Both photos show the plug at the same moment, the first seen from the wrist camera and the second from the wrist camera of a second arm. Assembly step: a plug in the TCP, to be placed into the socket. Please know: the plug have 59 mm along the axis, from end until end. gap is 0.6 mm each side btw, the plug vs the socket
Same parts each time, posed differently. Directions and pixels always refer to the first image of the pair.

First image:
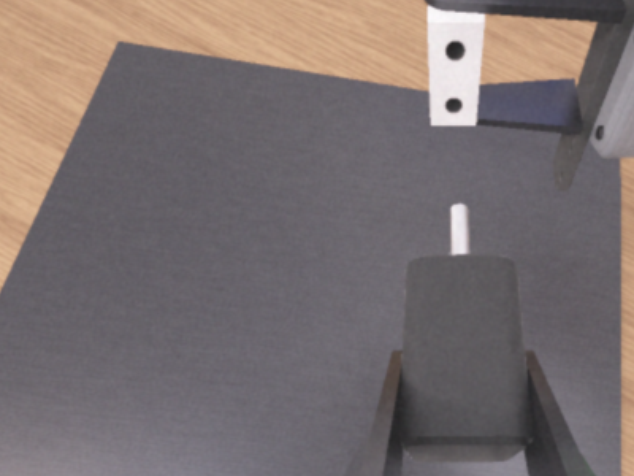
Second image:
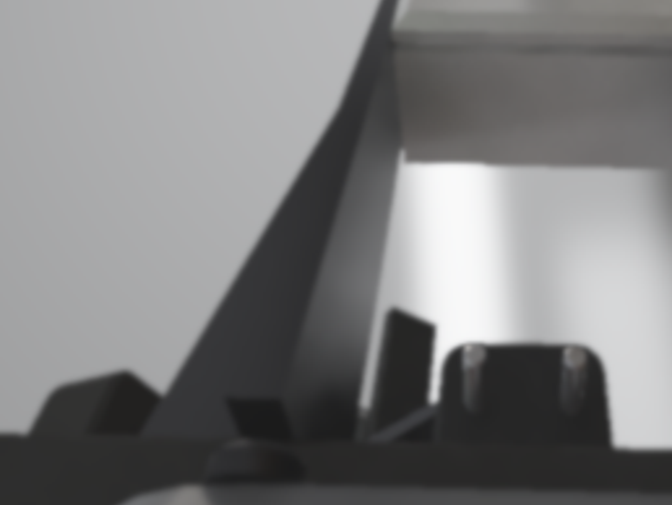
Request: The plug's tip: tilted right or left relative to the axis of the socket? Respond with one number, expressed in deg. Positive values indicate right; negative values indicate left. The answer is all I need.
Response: 0
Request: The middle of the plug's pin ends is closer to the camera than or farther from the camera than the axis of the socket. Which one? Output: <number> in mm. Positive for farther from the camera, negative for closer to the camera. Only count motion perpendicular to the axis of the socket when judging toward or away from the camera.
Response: 0.0
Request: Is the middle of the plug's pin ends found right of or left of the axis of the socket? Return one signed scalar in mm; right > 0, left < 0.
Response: 0.0
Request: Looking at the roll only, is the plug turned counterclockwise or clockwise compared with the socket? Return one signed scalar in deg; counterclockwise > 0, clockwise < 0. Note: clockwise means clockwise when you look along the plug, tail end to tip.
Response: 0
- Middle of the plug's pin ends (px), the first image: (458, 231)
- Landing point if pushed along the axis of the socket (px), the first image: (454, 80)
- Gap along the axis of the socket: 60.9 mm

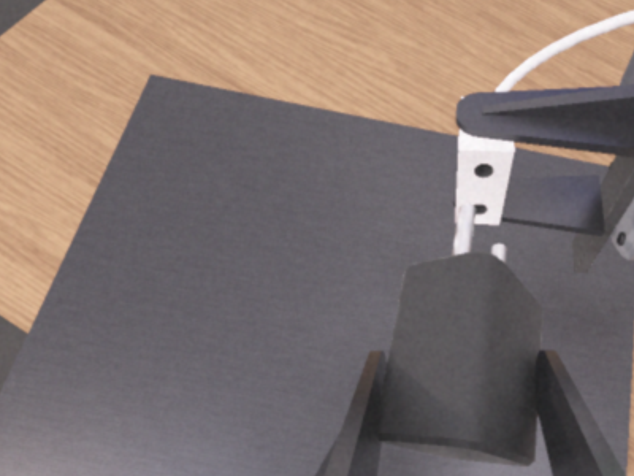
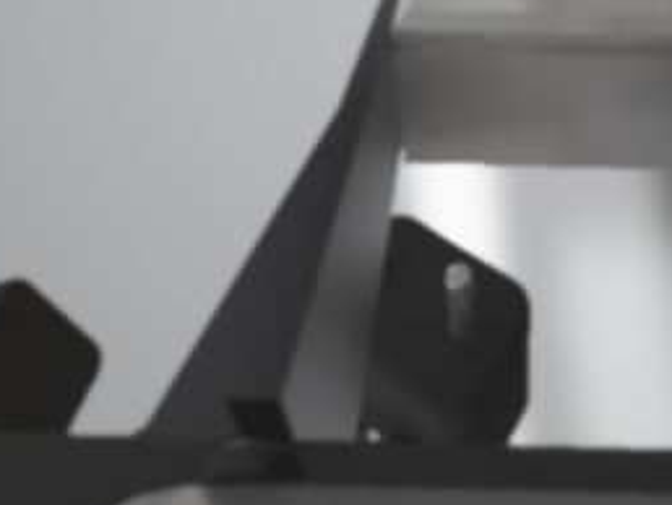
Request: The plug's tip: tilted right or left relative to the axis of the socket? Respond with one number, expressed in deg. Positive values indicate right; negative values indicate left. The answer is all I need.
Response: 5
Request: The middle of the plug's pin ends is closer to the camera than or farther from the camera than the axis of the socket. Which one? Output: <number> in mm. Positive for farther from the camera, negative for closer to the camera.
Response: -19.5
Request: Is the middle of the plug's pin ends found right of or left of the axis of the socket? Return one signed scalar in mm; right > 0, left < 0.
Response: 1.2
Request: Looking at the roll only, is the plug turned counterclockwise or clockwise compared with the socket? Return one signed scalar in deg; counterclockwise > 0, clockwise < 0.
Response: 32
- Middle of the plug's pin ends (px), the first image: (484, 228)
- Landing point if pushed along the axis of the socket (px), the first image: (485, 146)
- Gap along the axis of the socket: 29.4 mm

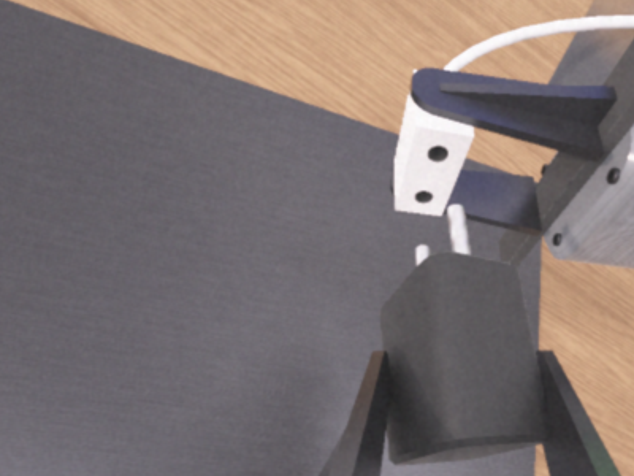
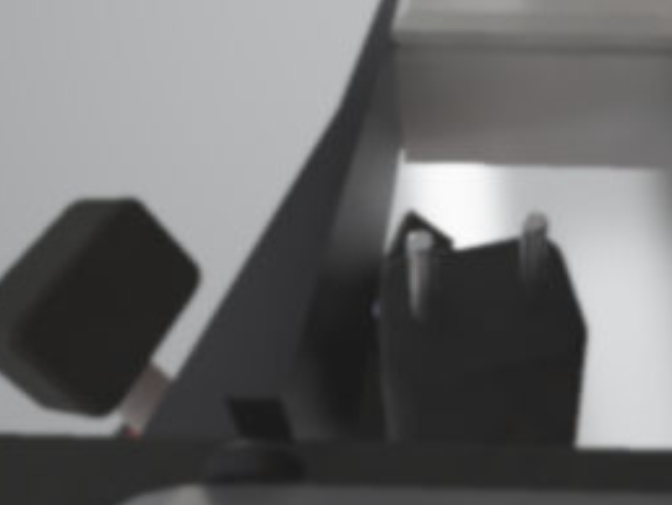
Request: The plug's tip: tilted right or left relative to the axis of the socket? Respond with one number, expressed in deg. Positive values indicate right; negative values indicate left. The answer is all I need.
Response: -3
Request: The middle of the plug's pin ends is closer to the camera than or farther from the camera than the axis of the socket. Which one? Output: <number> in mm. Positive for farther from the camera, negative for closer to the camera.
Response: -8.6
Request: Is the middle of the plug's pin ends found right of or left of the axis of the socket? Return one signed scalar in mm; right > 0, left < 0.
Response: 1.2
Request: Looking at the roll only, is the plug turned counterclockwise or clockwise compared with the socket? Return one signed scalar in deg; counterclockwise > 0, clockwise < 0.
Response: -13
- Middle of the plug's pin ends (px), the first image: (437, 229)
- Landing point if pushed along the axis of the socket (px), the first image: (433, 155)
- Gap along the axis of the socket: 26.3 mm

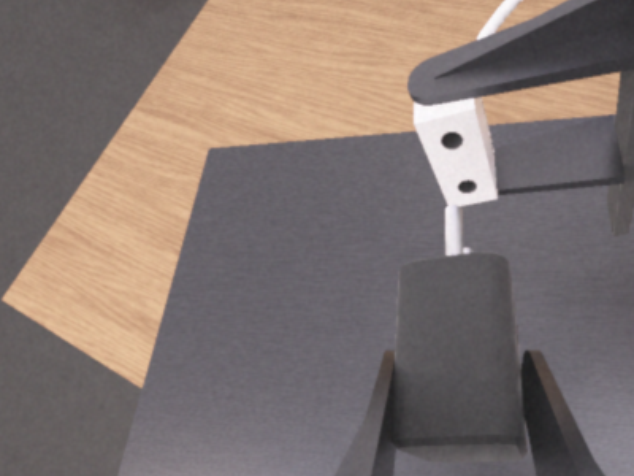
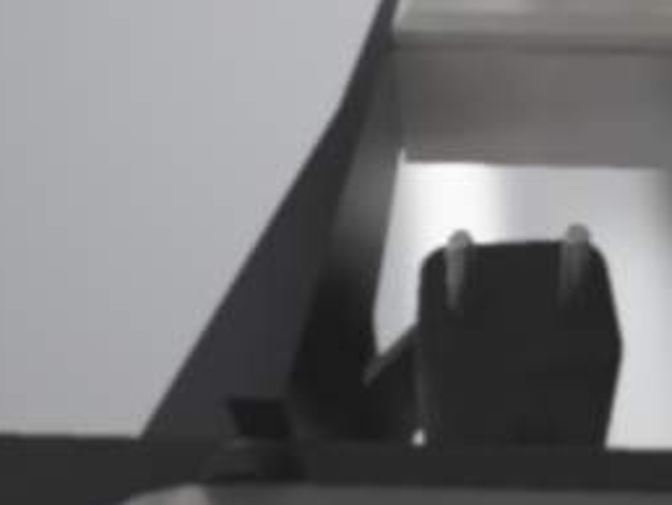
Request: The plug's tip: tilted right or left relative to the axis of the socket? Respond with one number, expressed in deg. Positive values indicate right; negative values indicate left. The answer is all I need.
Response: 0
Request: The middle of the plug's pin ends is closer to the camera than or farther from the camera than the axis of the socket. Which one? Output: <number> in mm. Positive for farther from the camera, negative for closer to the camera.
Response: -2.0
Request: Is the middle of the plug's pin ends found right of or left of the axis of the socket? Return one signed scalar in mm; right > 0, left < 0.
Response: -0.4
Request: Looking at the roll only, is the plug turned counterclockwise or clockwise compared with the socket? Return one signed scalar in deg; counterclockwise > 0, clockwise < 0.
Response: -4
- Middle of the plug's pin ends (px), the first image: (460, 231)
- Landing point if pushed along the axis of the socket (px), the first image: (458, 160)
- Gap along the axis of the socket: 25.7 mm

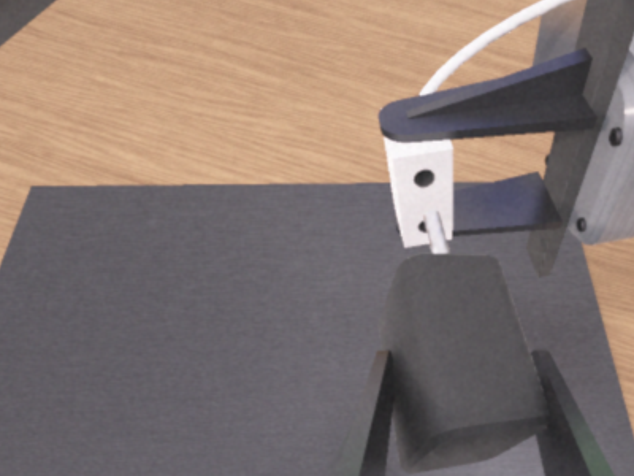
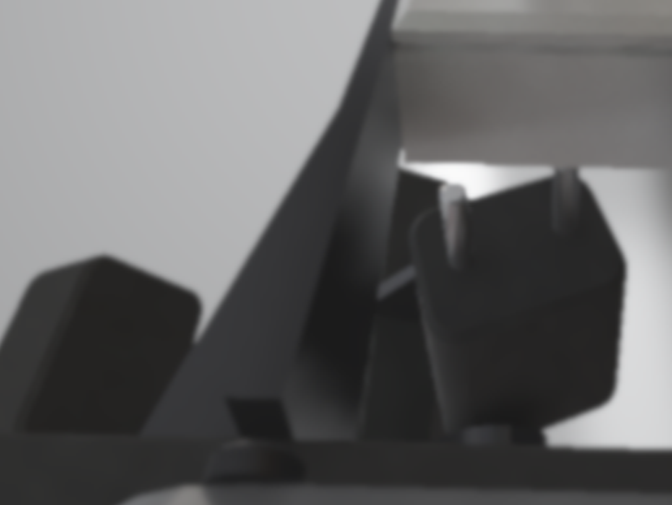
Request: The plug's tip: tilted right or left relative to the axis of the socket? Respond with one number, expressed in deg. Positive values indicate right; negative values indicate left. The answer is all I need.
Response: 1
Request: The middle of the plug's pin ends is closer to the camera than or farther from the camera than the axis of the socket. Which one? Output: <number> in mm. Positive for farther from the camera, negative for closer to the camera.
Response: -4.1
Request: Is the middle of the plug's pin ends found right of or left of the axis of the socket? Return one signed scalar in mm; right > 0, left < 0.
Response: -3.9
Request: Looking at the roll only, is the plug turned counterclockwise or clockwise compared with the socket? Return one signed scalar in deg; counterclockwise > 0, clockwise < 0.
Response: -18
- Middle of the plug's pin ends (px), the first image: (421, 239)
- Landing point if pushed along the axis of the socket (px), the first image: (410, 197)
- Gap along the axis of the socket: 16.7 mm

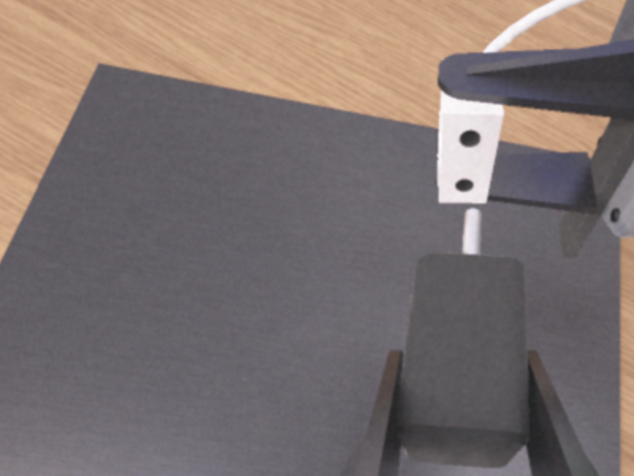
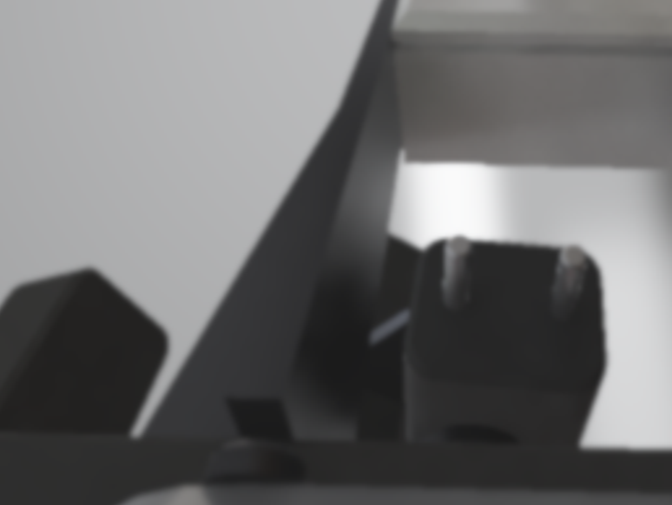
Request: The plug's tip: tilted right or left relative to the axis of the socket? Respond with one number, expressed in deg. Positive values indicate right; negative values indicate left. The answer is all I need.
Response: 4
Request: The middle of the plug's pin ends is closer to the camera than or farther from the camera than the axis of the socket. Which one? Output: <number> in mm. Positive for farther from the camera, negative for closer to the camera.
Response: -2.3
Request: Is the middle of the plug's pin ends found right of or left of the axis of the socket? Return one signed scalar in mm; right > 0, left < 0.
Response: 0.4
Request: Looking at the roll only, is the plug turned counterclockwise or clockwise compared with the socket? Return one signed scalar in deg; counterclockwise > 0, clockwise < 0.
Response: 2
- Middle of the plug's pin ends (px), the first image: (470, 237)
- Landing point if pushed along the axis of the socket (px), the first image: (467, 158)
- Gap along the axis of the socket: 29.3 mm
